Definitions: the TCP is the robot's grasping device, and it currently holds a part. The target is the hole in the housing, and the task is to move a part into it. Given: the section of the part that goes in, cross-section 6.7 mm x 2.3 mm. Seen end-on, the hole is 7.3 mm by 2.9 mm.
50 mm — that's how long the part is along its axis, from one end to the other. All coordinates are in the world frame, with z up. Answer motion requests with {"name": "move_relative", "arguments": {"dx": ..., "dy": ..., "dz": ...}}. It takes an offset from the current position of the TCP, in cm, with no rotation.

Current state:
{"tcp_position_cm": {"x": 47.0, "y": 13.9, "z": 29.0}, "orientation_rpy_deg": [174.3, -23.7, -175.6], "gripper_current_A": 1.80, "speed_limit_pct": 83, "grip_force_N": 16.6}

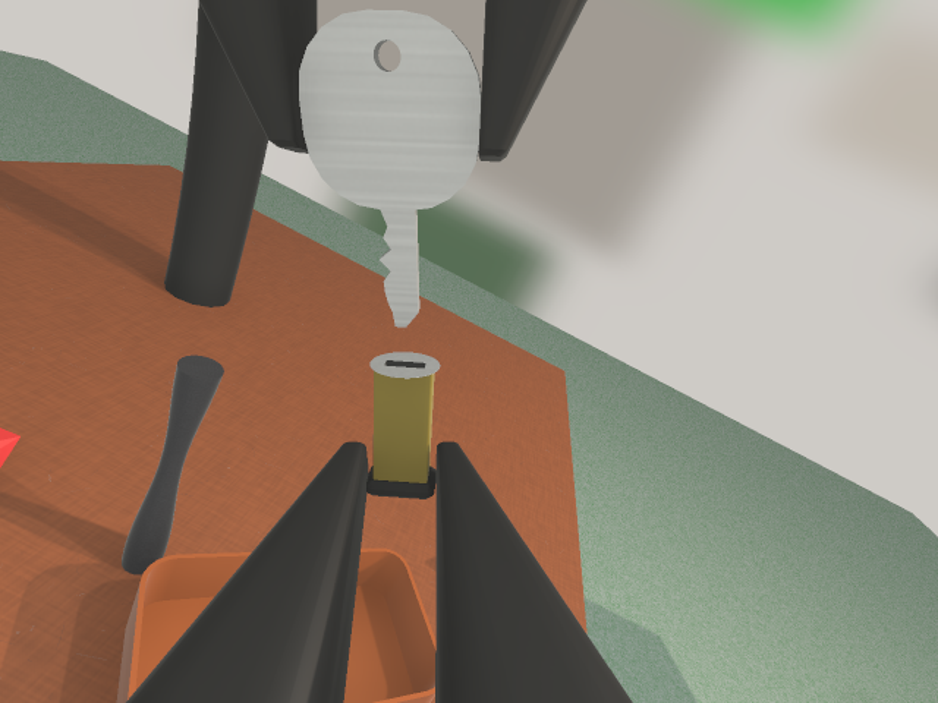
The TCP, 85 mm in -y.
{"name": "move_relative", "arguments": {"dx": 0.0, "dy": -8.5, "dz": 0.0}}
